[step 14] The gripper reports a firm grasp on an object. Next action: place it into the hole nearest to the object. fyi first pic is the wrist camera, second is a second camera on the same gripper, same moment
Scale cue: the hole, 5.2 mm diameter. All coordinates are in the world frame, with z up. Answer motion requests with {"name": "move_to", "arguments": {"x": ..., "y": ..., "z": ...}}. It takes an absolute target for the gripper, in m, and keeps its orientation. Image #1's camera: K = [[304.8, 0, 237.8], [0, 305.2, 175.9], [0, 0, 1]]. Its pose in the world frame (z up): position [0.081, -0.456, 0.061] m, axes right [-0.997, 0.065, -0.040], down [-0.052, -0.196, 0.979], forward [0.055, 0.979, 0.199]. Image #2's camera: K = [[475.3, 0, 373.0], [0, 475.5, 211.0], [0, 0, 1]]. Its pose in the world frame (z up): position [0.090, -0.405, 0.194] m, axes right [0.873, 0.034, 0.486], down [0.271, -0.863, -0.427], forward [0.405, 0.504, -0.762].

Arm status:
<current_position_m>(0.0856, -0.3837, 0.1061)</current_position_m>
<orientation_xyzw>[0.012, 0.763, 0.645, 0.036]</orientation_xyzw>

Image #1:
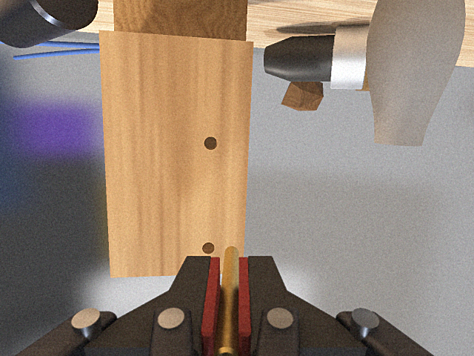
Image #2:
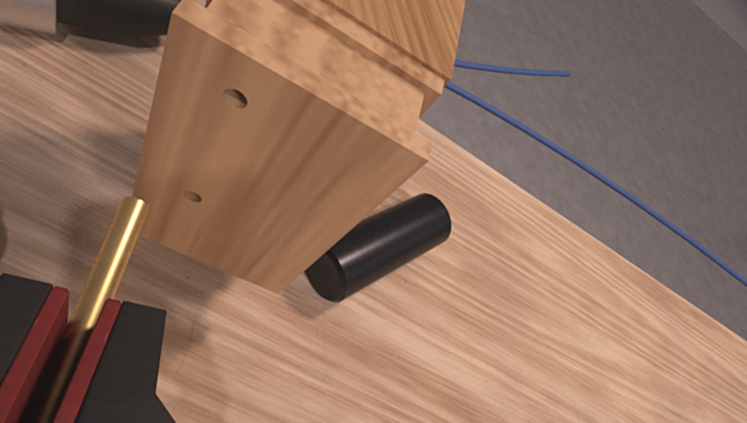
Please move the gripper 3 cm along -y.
{"name": "move_to", "arguments": {"x": 0.0856, "y": -0.4137, "z": 0.1061}}
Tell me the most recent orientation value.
[0.012, 0.763, 0.645, 0.036]
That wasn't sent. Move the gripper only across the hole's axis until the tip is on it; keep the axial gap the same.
{"name": "move_to", "arguments": {"x": 0.0920, "y": -0.3850, "z": 0.1160}}
